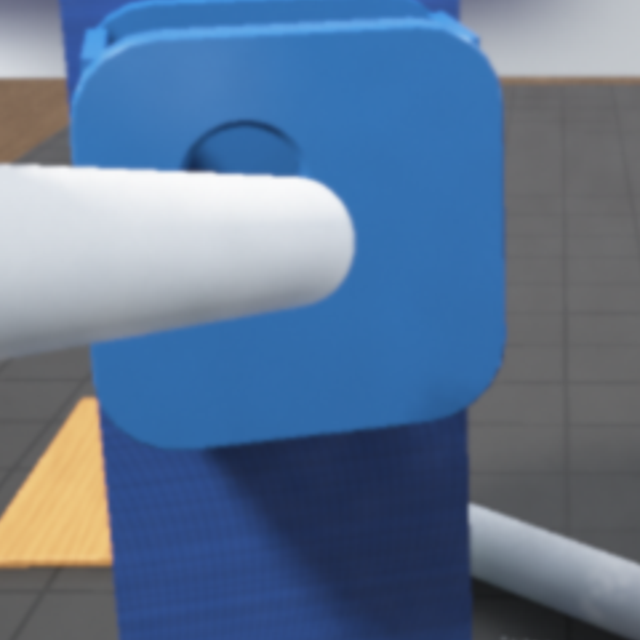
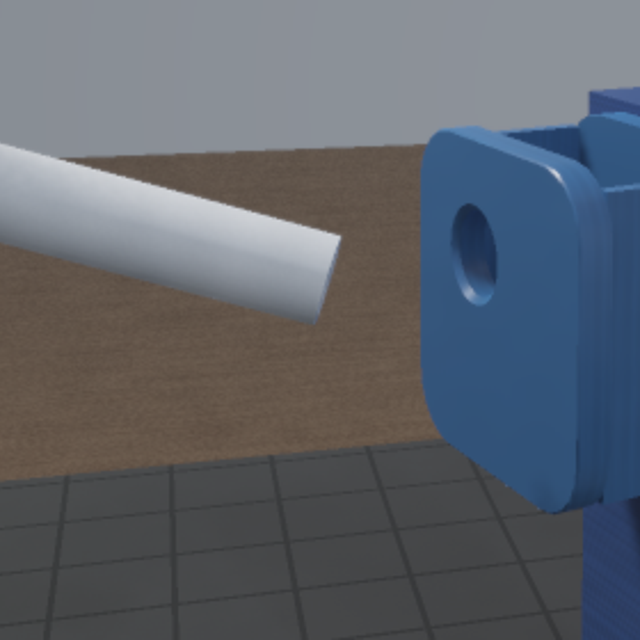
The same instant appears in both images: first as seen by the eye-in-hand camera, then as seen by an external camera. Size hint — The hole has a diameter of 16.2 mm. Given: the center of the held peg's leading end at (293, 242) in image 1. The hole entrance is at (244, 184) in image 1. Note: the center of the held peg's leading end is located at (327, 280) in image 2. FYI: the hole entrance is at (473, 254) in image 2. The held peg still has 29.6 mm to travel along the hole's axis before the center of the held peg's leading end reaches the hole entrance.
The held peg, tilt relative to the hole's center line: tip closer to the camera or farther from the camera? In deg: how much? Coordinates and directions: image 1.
farther, 24°
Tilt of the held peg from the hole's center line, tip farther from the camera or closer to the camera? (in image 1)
farther
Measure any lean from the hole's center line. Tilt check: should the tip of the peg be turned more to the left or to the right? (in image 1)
left
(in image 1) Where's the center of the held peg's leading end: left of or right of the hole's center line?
right
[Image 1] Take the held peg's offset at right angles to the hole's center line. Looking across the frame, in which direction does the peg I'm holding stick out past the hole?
To the right.
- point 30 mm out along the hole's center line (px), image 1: (262, 247)
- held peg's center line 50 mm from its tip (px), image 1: (69, 257)
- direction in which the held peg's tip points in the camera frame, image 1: [0.25, 0.02, 0.97]
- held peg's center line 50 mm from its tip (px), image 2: (33, 201)
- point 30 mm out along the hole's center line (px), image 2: (317, 276)
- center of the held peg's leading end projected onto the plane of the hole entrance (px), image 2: (483, 258)
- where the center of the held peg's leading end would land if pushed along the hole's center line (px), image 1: (272, 181)
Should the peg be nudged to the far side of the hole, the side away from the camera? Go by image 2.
Yes
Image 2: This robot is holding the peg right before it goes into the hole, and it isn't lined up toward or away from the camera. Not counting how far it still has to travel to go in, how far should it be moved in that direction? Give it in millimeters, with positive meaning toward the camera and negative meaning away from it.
-4 mm
